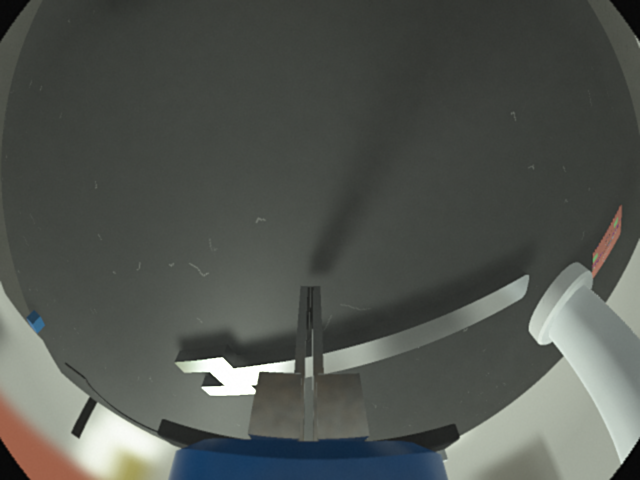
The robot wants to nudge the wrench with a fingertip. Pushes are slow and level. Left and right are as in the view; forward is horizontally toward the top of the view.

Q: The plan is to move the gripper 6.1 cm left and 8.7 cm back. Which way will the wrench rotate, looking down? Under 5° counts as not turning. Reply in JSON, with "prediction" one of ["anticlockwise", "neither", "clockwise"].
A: {"prediction": "anticlockwise"}

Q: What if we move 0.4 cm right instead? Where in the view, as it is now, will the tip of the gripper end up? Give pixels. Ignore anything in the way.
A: (317, 293)

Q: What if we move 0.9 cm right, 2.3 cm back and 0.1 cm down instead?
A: (328, 323)
